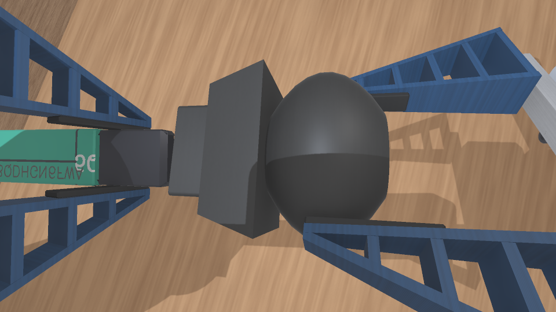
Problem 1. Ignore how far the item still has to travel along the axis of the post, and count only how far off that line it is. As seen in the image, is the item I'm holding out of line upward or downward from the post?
upward

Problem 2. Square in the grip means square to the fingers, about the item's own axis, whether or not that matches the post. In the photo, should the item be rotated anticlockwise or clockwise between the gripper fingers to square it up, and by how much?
It should be rotated 31° clockwise between the fingers.

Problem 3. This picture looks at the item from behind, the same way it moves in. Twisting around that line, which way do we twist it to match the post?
Counterclockwise.

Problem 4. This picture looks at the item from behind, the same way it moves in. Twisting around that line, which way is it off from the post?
Clockwise.

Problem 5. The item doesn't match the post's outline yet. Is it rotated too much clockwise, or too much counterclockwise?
It's rotated too much clockwise.
